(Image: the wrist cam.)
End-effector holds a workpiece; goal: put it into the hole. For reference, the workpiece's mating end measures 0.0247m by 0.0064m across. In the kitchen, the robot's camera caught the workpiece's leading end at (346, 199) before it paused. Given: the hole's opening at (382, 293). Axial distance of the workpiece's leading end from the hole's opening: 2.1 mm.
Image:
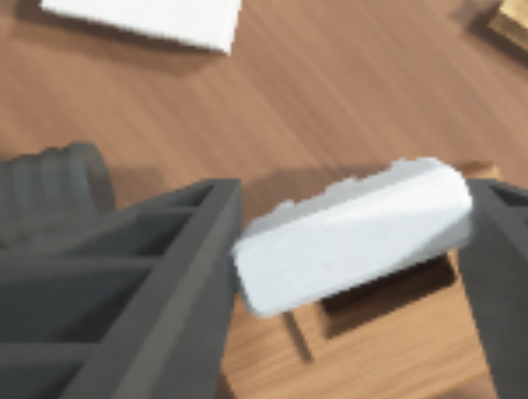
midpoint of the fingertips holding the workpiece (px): (350, 220)
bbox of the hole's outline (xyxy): [306, 244, 459, 342]
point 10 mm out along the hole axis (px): (385, 303)
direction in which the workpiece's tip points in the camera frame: [0.00, -0.11, 0.99]
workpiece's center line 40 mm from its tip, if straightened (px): (345, 216)
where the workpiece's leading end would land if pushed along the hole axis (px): (346, 199)

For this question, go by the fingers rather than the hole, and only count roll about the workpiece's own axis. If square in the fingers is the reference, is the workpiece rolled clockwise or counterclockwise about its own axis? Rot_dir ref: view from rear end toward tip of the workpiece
counterclockwise

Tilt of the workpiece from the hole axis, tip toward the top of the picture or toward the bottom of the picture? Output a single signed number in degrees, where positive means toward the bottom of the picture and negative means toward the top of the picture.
-3.1

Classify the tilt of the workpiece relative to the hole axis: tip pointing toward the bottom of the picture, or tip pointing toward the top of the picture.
up

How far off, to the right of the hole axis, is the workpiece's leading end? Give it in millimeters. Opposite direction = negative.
-6.1

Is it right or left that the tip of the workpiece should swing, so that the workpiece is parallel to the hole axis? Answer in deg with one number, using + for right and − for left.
1.1

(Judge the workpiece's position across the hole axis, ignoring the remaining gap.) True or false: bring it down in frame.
True

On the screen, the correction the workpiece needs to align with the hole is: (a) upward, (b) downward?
(b) downward

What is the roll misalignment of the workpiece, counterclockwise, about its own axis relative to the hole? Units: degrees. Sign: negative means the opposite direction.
-4.1

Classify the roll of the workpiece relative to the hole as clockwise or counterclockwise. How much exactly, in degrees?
clockwise, 4.1°
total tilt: 3.3°
